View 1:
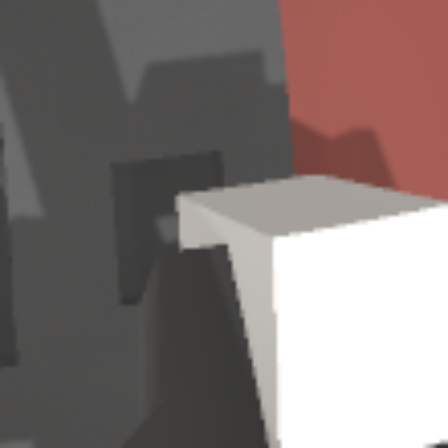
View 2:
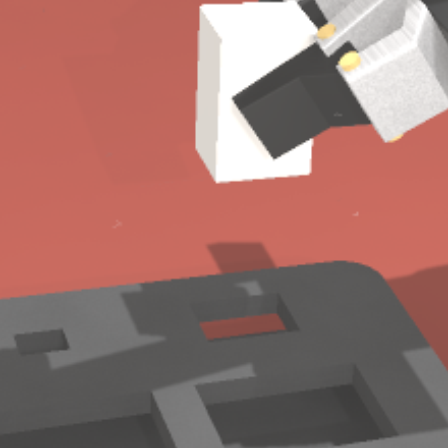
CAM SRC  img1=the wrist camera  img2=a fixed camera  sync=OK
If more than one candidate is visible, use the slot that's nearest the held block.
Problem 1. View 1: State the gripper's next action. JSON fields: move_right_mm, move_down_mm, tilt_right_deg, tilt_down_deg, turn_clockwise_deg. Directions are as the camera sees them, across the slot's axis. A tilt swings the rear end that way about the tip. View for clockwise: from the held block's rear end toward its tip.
{"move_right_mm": 0.0, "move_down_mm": 0.1, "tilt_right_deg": 0, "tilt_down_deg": 0, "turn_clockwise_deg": 0}
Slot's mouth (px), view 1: [172, 228]
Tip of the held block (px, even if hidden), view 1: [253, 276]
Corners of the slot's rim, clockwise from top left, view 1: [110, 163], [222, 150], [231, 290], [119, 306]
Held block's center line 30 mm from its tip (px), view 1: [345, 329]
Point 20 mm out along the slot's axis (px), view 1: [203, 247]
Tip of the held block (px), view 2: [252, 162]
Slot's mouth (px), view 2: [244, 316]
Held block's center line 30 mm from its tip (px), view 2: [258, 45]
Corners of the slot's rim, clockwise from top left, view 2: [188, 303], [278, 292], [300, 330], [208, 342]
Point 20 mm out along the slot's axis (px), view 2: [247, 248]
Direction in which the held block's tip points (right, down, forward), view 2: [-0.13, 0.84, 0.53]
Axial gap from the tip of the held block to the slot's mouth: 43.8 mm
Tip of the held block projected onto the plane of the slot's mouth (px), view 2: [244, 316]
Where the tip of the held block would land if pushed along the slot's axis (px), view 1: [171, 228]

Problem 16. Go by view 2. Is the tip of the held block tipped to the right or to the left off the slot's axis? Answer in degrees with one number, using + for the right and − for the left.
0
